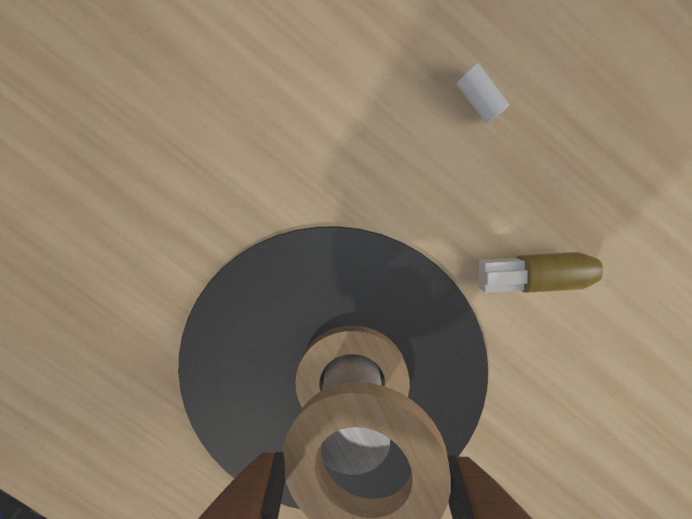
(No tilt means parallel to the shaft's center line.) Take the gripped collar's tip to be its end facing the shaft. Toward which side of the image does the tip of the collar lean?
Right
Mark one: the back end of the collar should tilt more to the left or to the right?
right
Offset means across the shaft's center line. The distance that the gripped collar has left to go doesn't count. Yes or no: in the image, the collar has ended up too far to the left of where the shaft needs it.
No
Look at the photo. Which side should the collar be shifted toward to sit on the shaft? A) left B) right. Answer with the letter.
A
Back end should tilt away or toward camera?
away
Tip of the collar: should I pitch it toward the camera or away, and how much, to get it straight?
Toward, 3°
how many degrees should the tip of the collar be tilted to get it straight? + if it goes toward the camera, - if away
+3°
